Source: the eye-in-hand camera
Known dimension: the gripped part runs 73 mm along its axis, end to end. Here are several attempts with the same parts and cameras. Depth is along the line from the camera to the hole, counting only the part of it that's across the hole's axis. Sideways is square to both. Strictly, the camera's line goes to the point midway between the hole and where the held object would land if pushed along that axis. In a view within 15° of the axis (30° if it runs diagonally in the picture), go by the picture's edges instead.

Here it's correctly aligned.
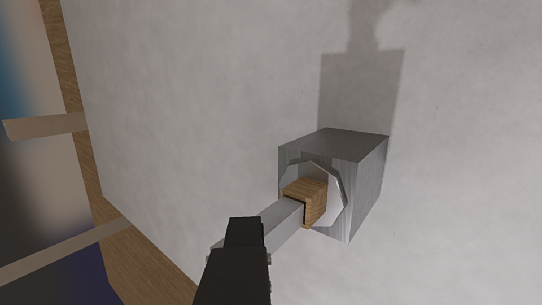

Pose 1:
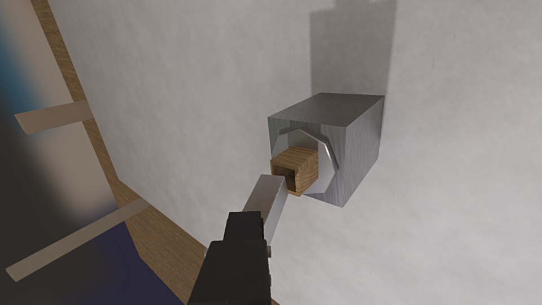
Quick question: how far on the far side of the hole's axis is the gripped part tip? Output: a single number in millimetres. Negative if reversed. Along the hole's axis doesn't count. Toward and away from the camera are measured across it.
+1.5
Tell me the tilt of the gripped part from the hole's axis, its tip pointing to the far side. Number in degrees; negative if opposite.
+2
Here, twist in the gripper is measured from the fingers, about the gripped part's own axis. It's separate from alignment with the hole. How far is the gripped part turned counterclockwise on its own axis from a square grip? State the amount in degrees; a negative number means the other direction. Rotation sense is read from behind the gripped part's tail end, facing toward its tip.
+4
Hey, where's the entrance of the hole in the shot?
[284, 178]

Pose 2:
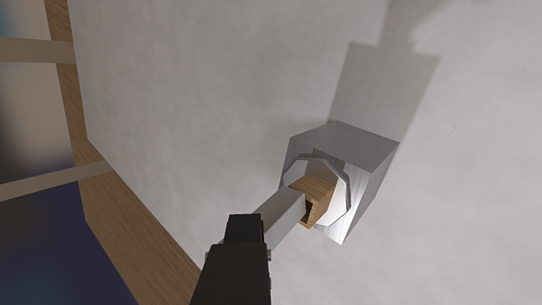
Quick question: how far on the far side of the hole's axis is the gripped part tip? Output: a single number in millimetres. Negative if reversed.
-6.0
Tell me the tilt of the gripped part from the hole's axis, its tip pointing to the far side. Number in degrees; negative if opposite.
-10
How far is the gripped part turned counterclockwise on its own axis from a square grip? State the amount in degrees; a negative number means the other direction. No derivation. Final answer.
0
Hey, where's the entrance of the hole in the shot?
[298, 207]

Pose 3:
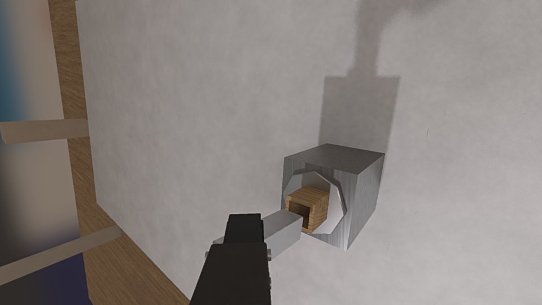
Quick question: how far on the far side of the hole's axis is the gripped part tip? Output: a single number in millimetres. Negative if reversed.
-2.0
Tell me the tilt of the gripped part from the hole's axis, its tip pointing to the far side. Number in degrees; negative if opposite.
+5
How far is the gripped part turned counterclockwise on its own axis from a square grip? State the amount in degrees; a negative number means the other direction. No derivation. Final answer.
0
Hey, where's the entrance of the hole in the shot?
[298, 214]

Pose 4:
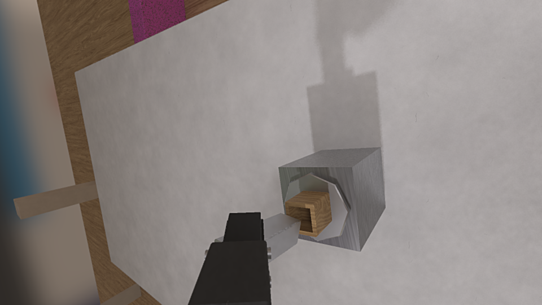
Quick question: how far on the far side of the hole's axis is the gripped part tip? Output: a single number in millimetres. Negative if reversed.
+6.1
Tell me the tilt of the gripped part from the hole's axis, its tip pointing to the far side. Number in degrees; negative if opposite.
+10
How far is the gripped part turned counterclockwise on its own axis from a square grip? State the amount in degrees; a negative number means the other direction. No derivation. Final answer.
0
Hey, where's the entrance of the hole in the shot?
[300, 218]

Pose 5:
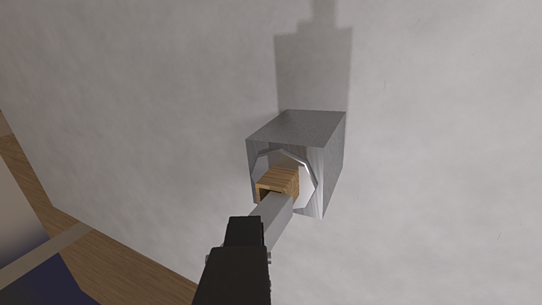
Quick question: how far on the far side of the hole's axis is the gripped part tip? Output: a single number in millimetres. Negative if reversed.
-5.7
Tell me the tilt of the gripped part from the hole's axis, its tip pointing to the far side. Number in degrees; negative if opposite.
+5
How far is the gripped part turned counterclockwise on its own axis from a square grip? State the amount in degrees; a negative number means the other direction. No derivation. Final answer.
+1
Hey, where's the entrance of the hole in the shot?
[270, 200]

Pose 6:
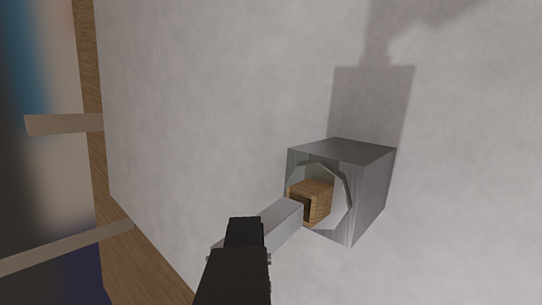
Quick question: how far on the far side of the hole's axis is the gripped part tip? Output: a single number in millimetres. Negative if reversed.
+0.2
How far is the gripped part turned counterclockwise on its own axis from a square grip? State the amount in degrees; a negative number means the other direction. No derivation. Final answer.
0
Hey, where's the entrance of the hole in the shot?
[299, 207]

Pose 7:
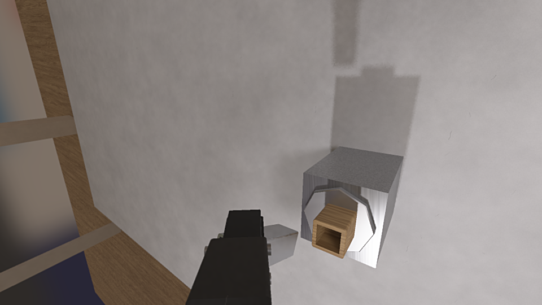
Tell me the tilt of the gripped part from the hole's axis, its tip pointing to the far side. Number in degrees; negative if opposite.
+24
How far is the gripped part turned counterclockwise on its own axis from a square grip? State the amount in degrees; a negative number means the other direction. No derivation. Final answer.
0
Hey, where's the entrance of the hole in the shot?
[327, 239]
